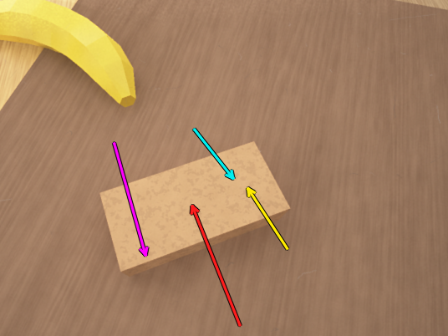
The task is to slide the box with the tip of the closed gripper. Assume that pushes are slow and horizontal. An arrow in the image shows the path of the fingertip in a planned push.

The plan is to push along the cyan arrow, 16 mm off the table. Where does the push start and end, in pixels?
From (194, 129) to (233, 178)

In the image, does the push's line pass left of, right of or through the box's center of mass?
Right of it

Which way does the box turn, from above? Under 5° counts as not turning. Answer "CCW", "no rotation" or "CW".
CW
